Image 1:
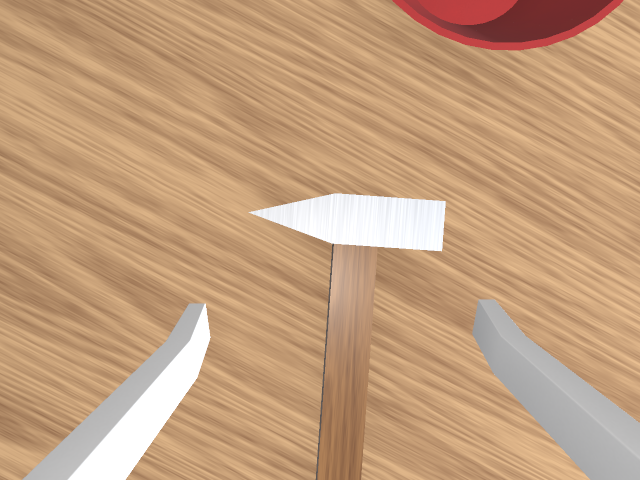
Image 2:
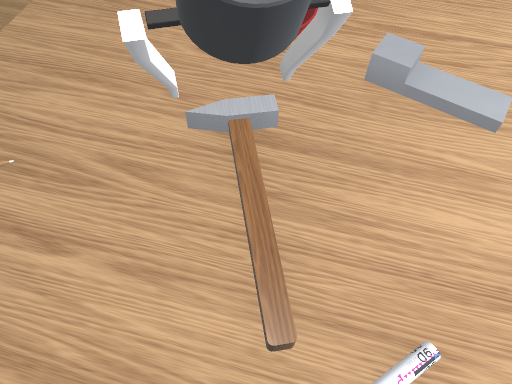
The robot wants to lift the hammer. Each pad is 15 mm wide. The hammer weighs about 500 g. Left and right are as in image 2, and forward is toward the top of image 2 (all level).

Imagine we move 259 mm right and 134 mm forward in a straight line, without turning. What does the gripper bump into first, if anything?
Nothing
